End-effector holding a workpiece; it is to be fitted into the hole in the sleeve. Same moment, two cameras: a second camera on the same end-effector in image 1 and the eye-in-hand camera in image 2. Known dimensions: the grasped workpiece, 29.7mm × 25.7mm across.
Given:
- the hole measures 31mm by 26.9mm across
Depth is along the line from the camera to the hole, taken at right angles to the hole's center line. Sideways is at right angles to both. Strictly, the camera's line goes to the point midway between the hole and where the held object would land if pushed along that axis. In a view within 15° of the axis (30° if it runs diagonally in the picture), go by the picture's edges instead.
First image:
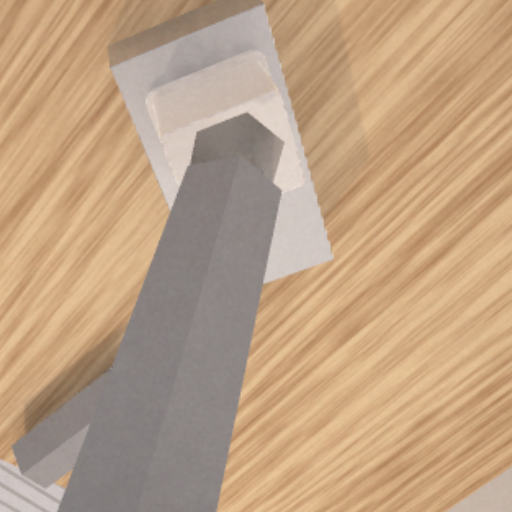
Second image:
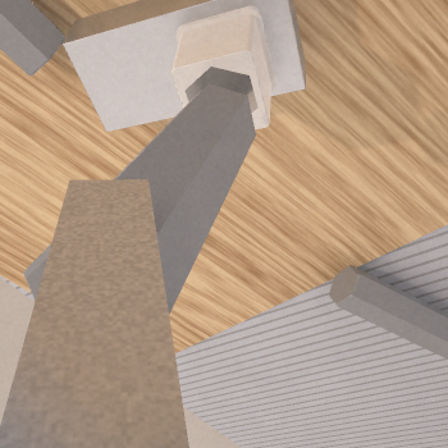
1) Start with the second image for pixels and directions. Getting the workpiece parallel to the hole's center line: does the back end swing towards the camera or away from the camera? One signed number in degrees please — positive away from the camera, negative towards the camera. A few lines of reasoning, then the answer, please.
Tip at (218, 121)
50 mm back along its center line: (185, 167)
If it were straight, that would be at (205, 215)
The difference has a component of 37.8 px towards the camera
At about 2.36 px/mm, that's 37.8 / 2.36 = 16.0 mm
Its back end leans asin(16.0 / 50) = 19° that way, so its tip points away from the camera
Final answer: 19

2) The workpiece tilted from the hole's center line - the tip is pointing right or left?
Right

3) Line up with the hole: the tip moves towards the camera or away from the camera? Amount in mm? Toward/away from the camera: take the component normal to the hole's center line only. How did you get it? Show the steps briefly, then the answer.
The second image: tip at (218, 121), hole at (221, 99)
The first image: tip at (229, 197), hole at (235, 161)
Let g be the gap along the axis, d the offset away from the second image's camera, and s the offset to the right in the second image
s ≈ 0.2 mm
In the second image it looks 8.3 mm out along the axis: 0.56 g + 0.83 d = 8.3
In the first image it looks -5.2 mm across the axis (right is positive): 0.9 d + 0.44 s = -5.2
Solving: g = 23.5 mm, d = -5.9 mm
Final answer: Away, 5.9 mm
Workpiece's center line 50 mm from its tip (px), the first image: (192, 326)
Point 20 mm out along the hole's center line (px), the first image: (248, 191)
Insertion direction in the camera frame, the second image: [0.18, -0.74, 0.65]
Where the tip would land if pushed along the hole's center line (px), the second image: (223, 86)
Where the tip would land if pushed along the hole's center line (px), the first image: (215, 160)
